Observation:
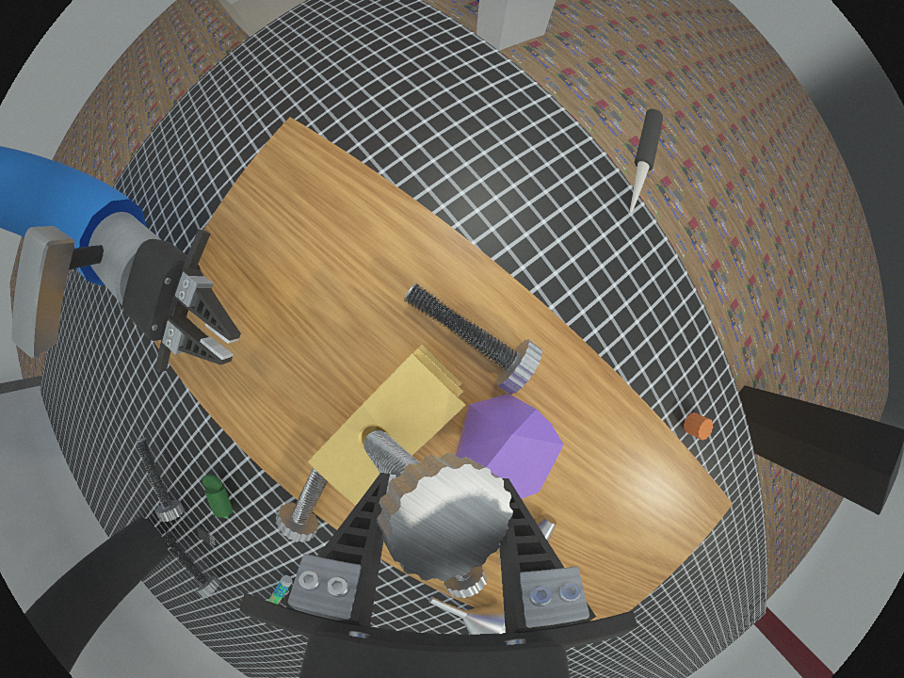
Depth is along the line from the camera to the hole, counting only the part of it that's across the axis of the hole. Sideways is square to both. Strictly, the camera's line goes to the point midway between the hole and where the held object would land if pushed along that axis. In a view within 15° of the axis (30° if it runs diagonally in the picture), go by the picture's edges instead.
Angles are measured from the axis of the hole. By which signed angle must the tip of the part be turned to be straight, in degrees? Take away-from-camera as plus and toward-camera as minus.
-20°
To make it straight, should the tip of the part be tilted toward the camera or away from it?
The tip should be tilted 20° toward the camera.
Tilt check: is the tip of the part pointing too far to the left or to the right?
left
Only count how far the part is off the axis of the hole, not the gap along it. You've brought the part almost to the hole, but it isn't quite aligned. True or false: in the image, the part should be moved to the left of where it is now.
True
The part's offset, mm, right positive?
2.6 mm
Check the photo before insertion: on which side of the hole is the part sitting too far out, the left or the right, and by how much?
The right, 2.6 mm
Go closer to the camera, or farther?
Farther.
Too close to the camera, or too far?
Too close.
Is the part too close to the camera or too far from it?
Too close
